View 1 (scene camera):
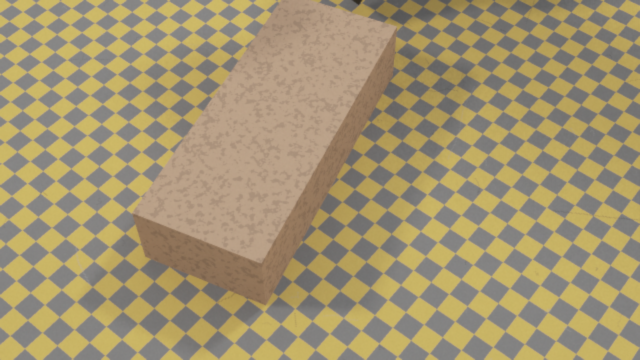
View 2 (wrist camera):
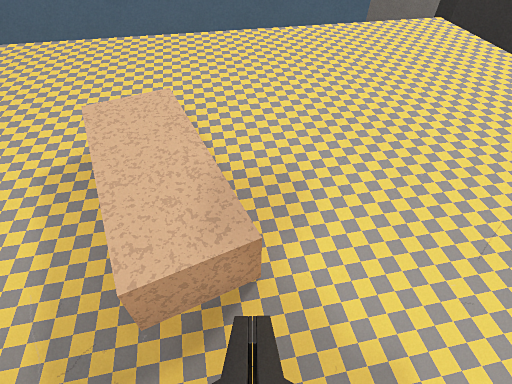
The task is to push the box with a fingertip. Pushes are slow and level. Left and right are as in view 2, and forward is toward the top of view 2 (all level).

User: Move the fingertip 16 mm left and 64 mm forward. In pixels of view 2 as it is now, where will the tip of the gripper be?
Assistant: [222, 210]

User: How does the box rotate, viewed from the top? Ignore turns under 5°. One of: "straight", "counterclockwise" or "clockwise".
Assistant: counterclockwise

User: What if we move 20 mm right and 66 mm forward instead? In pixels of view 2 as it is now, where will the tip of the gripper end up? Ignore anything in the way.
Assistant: [290, 206]
